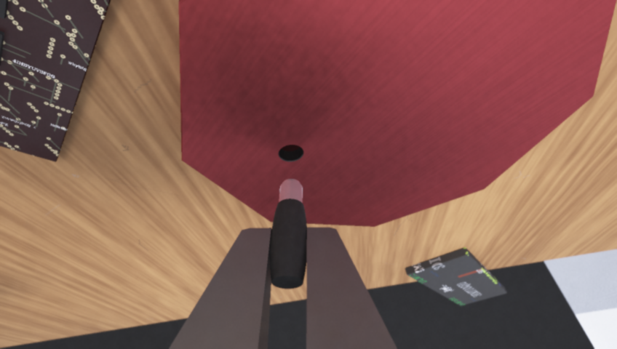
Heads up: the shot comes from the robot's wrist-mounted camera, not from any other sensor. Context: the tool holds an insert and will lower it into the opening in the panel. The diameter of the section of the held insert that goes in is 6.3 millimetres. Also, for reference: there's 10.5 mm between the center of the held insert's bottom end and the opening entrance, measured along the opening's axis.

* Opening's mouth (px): (291, 153)
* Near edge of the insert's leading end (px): (290, 178)
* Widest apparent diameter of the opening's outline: 24 px
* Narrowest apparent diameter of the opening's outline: 16 px
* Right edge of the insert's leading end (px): (300, 184)
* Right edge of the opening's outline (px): (303, 152)
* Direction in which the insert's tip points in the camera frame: [0.00, -0.75, 0.66]
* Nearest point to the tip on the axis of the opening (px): (294, 181)
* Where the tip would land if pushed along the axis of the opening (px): (288, 156)

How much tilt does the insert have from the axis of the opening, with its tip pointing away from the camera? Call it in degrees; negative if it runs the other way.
3.8

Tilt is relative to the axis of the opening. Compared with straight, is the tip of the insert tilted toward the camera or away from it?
The tip is tilted 3.8° away from the camera.

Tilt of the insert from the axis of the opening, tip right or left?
Right

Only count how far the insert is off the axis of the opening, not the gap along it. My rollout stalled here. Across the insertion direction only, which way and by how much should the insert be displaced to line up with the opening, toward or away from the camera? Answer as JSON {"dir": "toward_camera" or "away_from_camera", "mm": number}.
{"dir": "toward_camera", "mm": 1.3}

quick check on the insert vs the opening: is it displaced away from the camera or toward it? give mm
away from the camera, 1.3 mm

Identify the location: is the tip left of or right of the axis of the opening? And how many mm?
Left, 0.8 mm

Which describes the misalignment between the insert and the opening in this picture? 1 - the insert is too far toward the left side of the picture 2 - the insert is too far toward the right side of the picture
1
